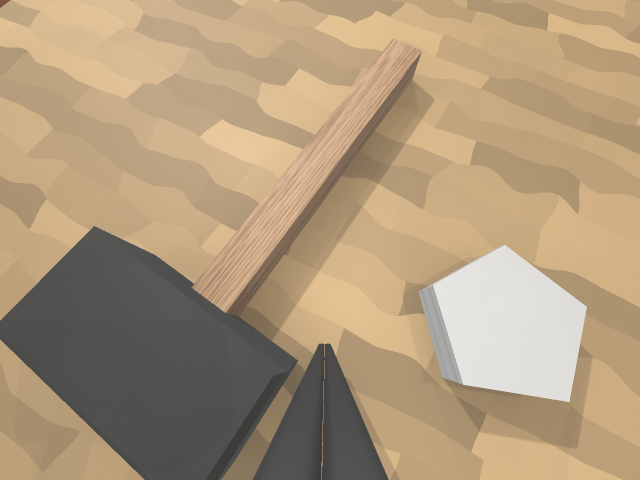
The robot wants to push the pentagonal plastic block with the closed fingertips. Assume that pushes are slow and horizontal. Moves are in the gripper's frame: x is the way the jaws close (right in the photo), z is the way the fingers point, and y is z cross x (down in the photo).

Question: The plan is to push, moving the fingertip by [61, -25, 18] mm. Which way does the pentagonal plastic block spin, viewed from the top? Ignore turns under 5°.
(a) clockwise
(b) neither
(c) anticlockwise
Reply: a

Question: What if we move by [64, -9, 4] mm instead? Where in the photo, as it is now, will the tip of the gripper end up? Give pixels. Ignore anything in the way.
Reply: [458, 336]
